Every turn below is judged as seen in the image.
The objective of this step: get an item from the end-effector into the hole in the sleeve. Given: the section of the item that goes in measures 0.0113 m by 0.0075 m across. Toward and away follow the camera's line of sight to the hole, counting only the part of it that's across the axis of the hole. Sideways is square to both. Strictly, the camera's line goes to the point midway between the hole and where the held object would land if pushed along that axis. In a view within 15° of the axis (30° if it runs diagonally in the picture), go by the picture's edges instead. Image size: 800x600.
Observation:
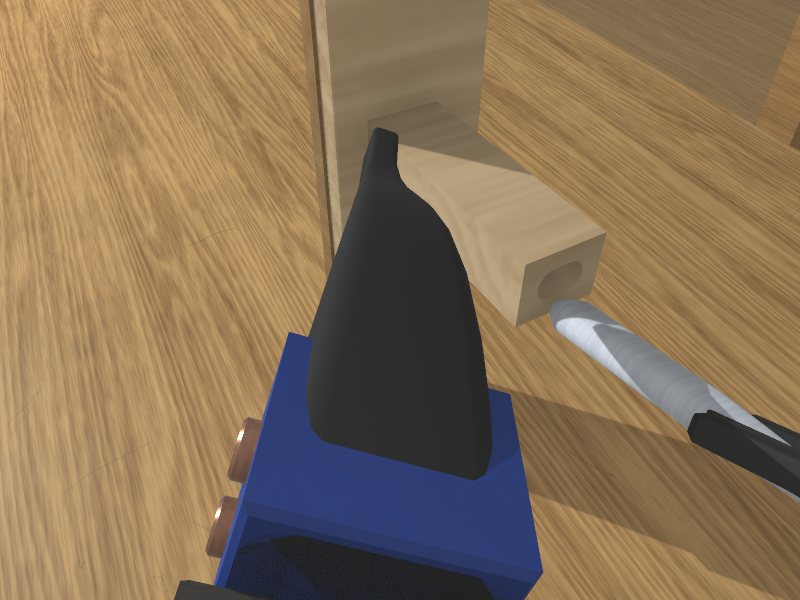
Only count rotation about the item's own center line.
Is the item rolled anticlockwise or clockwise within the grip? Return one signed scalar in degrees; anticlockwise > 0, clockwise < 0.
16
